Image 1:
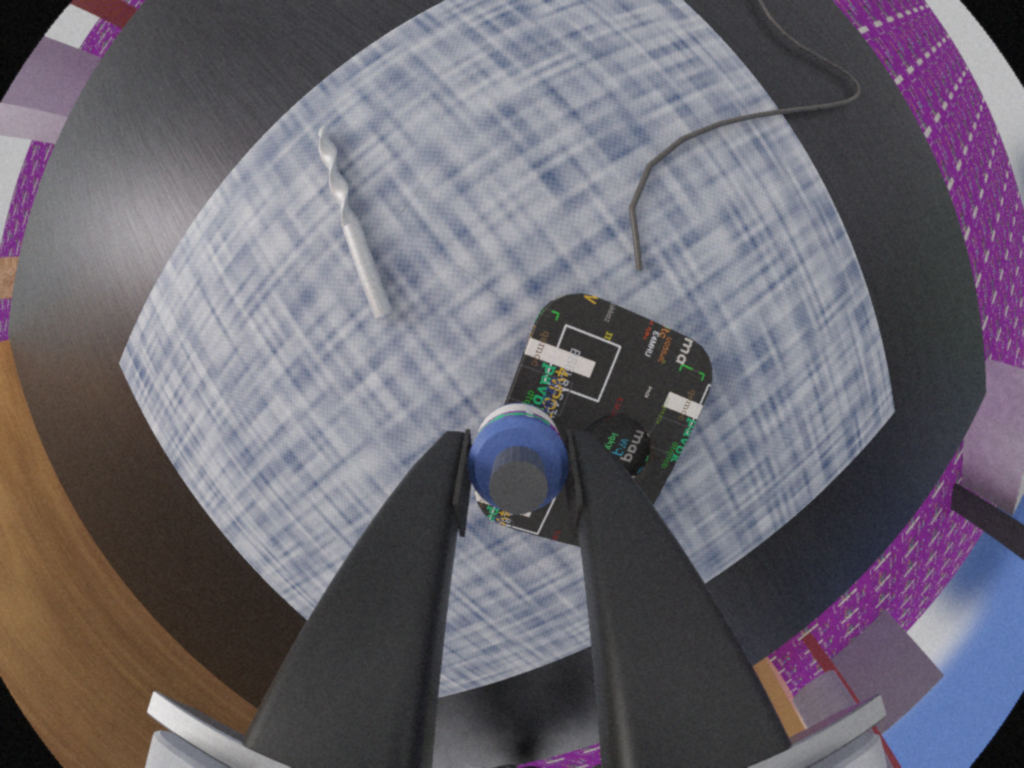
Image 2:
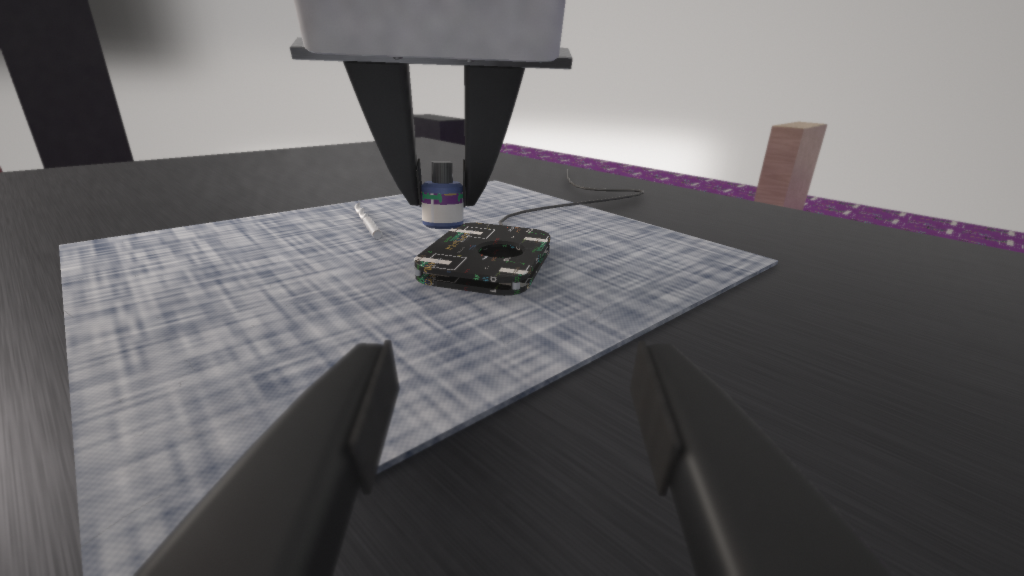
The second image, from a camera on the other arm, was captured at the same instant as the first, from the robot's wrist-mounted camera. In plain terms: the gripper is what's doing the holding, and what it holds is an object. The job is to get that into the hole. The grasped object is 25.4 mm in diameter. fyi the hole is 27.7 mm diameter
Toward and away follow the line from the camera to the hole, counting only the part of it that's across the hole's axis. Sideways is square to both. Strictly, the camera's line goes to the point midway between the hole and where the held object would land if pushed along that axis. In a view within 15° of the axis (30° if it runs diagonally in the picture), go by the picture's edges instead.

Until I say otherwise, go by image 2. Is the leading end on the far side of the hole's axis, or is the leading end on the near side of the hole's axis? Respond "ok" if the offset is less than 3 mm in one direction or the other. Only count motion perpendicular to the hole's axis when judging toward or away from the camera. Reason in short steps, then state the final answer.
Image 2: leading end at [443, 225], hole at [500, 248]
Image 1: leading end at [518, 441], hole at [616, 454]
Let g be the gap along the axis, d the offset away from image 2's camera, and s the offset to the right in image 2
s ≈ -35.8 mm
In image 2 it looks 13.5 mm out along the axis: 0.94 g + 0.34 d + 0.02 s = 13.5
In image 1 it looks -19.4 mm out along the axis: 0.47 g - 0.73 d + 0.5 s = -19.4
Solving: g = 11.7 mm, d = 9.6 mm
=> Far side
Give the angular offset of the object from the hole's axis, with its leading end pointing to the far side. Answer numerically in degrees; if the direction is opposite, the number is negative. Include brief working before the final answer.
If it were straight, the object would be seen about 73° from end-on
It's seen about 79° from end-on
Its back end leans 79 - 73 = 6° to the far side, so its leading end points to the near side
=> -6
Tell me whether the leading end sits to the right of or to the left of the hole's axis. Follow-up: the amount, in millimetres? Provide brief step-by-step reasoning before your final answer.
Leading end at [443, 225], hole at [500, 248]
Gap along the axis ≈ 11.7 mm
Pushed straight in, it lands at [443, 243]
Its miss has a component of 57.1 px left
Scale that way ≈ 1.59 px/mm
Offset = 57.1 / 1.59 = 35.9 mm
=> 35.9 mm left
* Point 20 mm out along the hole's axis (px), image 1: [631, 479]
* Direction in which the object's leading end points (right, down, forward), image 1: [0.00, -0.12, 0.99]
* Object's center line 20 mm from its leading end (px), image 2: [442, 193]
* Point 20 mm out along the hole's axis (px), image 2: [501, 217]
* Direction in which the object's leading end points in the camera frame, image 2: [-0.03, 0.95, 0.31]
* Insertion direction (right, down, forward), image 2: [-0.03, 0.91, 0.41]
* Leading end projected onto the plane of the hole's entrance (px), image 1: [518, 429]
